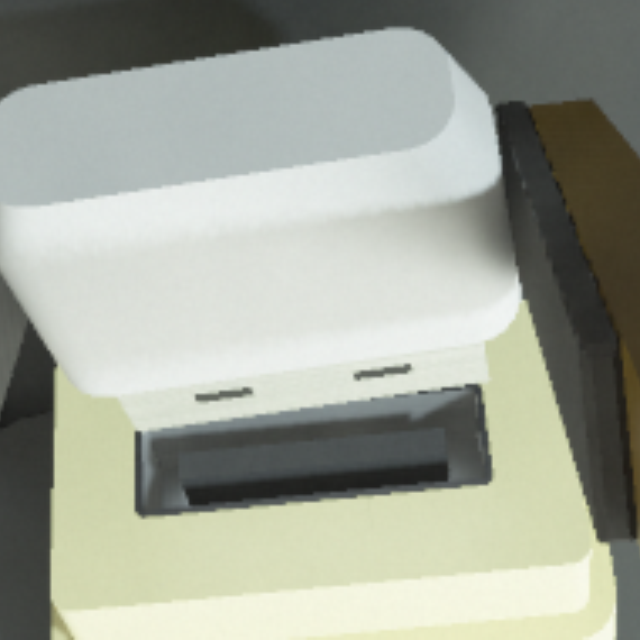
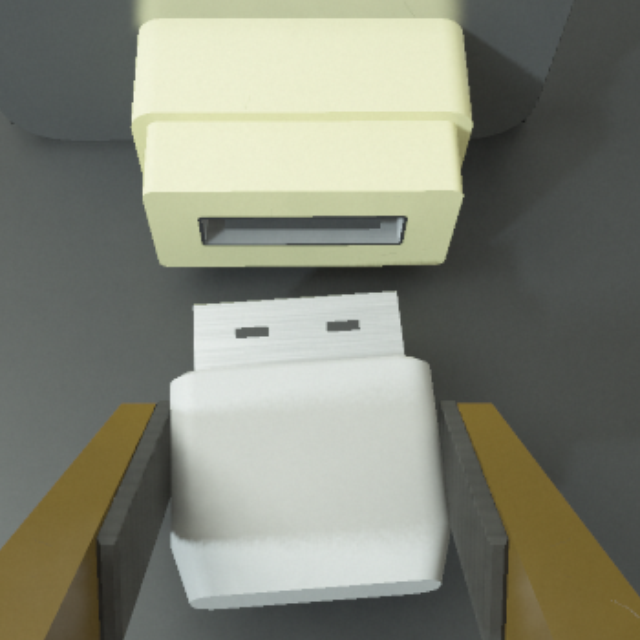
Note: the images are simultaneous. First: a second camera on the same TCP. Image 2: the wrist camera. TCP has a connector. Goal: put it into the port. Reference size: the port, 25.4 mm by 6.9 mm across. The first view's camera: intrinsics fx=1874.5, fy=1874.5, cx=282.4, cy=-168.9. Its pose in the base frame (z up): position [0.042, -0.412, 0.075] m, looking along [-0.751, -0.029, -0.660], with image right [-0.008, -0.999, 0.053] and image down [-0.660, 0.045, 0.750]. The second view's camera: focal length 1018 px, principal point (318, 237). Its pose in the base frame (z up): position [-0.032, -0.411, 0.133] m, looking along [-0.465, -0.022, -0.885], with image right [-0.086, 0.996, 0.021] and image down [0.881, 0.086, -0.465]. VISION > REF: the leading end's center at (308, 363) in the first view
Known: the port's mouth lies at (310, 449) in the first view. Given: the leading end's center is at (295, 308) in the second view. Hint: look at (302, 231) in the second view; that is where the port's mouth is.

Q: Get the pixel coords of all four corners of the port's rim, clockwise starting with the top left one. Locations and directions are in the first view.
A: (142, 421), (475, 388), (486, 477), (142, 511)
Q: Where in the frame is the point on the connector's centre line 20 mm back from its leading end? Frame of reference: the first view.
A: (259, 234)
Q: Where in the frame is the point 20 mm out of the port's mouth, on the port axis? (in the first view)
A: (280, 327)
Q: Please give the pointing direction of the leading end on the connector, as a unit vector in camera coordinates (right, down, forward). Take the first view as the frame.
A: [0.17, 0.62, 0.76]
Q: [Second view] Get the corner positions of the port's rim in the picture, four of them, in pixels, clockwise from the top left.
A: (201, 218), (403, 217), (398, 242), (206, 244)
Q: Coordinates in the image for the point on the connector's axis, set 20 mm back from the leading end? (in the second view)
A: (306, 463)
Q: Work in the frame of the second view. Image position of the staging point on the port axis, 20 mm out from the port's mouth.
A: (304, 378)
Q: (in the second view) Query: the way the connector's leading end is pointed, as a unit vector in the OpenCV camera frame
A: [-0.07, -0.87, 0.49]
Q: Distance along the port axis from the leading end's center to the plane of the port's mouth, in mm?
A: 10.0 mm
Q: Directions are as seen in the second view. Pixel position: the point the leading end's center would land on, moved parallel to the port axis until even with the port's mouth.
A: (295, 238)
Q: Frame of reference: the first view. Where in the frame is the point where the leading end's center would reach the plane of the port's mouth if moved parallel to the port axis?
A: (322, 421)
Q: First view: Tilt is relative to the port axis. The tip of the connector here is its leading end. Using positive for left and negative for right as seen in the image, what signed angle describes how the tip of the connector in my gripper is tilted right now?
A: -3°
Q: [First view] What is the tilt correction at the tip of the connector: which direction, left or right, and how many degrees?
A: Left, 3°
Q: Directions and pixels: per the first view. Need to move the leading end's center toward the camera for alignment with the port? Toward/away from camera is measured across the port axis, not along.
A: Yes
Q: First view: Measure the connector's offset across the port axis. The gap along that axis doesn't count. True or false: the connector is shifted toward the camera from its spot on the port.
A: False
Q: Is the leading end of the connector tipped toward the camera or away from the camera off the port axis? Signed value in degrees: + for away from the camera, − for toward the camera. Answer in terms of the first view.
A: 1
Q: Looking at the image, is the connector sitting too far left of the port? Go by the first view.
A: No
